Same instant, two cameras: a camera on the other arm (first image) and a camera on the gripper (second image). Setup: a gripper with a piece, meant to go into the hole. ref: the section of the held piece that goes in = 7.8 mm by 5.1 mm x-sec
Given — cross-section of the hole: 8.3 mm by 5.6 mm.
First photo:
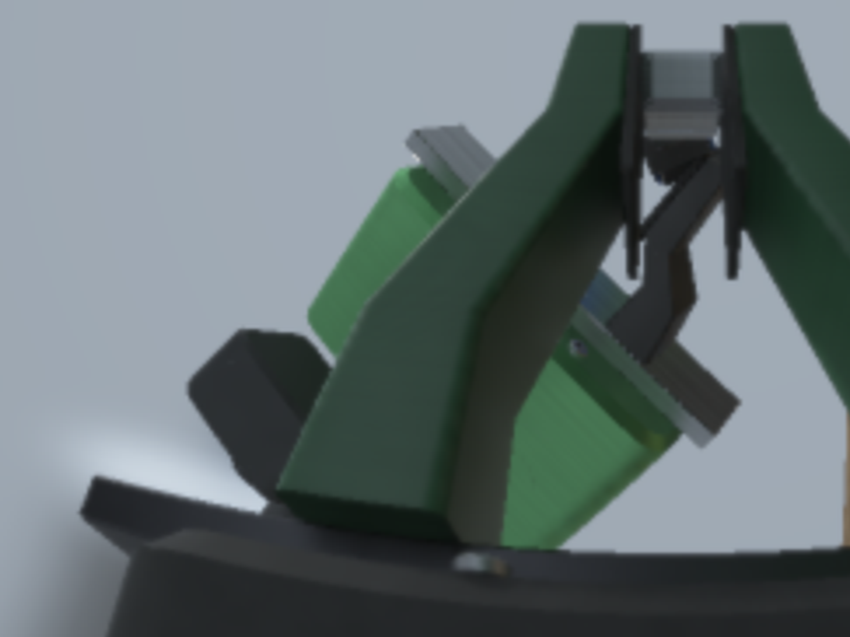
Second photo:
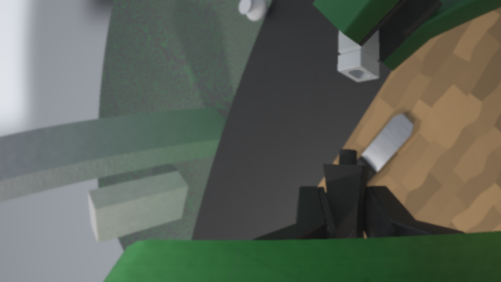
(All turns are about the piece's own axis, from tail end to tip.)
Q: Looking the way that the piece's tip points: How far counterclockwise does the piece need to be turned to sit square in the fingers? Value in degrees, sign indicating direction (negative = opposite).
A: -25.3
